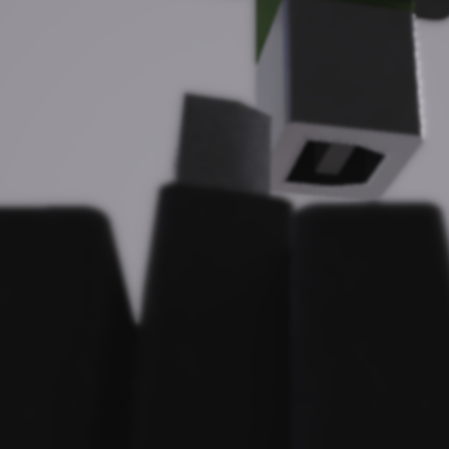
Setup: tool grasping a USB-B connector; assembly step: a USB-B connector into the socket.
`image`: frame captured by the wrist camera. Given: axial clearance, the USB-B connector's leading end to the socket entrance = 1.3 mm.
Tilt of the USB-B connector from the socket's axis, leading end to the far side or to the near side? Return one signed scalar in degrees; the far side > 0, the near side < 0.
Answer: 15

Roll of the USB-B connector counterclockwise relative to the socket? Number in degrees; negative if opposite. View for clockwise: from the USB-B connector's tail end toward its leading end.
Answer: 2

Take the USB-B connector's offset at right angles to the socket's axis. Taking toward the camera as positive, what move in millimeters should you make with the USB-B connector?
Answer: -8.8 mm

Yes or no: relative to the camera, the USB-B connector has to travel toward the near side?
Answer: No

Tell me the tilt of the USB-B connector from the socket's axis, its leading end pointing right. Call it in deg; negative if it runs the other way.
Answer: 1

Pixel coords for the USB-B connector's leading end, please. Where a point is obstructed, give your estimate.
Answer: (221, 131)

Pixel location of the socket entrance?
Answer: (336, 165)

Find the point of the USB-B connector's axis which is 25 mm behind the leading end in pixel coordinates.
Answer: (205, 396)

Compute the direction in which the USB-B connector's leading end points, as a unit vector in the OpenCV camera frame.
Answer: [0.01, -0.79, 0.61]

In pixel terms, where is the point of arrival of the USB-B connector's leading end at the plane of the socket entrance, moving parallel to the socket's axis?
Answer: (221, 118)

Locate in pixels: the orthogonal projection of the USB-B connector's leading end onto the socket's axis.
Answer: (336, 177)

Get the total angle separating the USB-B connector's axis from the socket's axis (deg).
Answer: 15°
